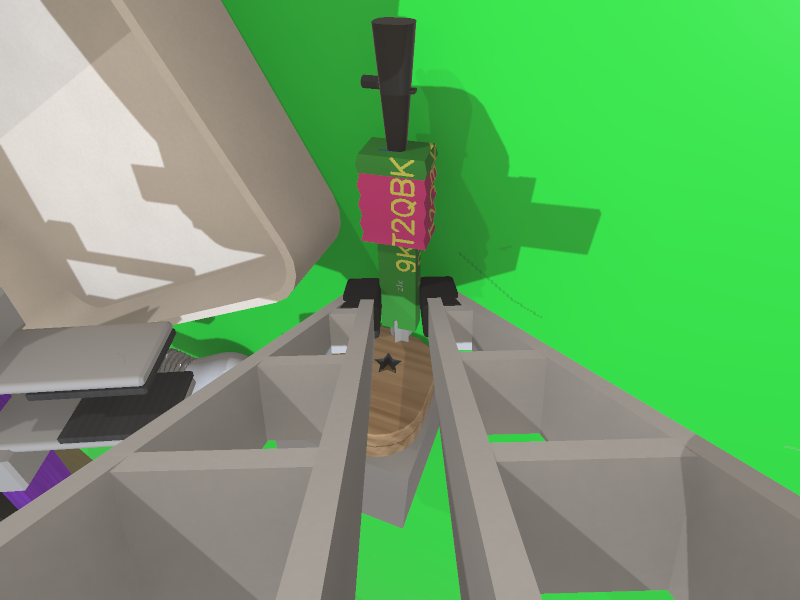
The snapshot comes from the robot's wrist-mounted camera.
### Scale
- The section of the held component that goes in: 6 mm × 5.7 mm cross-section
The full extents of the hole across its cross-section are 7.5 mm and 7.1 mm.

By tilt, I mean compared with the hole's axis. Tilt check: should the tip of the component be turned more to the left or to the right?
left

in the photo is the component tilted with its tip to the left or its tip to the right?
right

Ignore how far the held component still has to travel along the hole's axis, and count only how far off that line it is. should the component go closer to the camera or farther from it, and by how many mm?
closer to the camera, 4.1 mm

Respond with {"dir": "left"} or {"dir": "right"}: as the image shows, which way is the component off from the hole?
{"dir": "right"}

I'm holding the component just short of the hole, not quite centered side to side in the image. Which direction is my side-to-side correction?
Leftward.

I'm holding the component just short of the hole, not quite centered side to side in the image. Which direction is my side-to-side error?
Rightward.
